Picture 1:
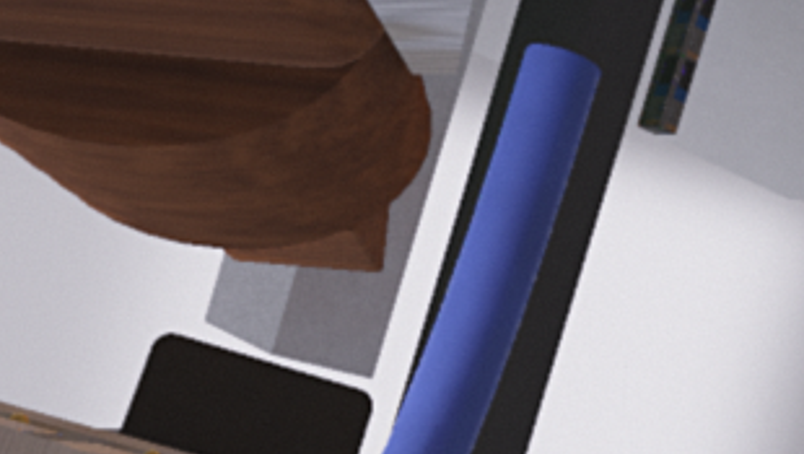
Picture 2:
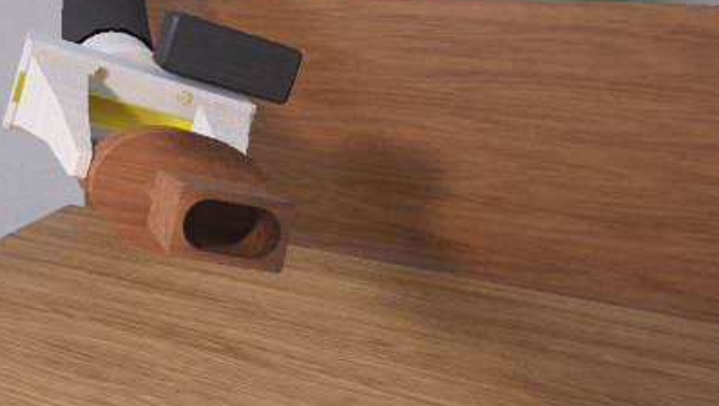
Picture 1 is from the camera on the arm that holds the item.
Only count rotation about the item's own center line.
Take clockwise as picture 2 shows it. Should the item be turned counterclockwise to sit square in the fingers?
no
